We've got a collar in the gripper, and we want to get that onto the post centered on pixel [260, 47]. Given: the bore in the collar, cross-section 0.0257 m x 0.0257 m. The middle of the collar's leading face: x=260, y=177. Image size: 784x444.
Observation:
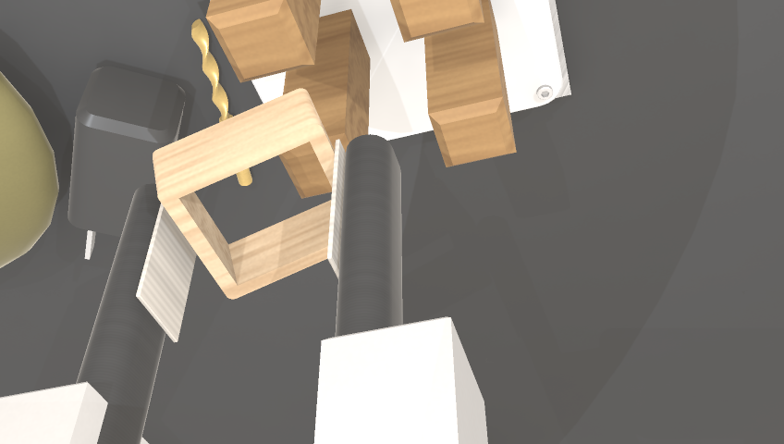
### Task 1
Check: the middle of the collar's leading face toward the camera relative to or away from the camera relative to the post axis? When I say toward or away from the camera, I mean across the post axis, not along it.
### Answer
Away
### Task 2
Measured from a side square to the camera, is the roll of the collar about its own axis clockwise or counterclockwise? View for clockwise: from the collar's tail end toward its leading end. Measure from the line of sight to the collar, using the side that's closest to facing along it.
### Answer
Counterclockwise
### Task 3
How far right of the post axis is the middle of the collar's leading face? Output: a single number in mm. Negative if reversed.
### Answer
4.1
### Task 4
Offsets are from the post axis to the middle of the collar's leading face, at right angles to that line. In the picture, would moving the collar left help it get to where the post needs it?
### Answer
Yes
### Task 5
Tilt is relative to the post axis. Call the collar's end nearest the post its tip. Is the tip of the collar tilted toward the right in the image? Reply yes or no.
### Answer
no
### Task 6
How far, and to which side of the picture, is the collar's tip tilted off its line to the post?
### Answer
14° to the left
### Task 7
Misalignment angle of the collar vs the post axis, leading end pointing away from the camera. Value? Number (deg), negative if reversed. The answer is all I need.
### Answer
9
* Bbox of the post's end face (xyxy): [218, 13, 300, 78]
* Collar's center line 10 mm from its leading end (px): x=269, y=208
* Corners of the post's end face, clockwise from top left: x=218, y=29, x=277, y=13, x=300, y=64, x=244, y=78
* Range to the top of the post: 16.8 cm
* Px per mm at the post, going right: 5.3
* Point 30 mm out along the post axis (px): x=242, y=150
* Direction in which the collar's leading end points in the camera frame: [-0.29, -0.63, 0.72]
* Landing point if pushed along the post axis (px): x=266, y=134
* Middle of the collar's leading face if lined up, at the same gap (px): x=252, y=89
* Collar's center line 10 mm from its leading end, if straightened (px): x=254, y=213
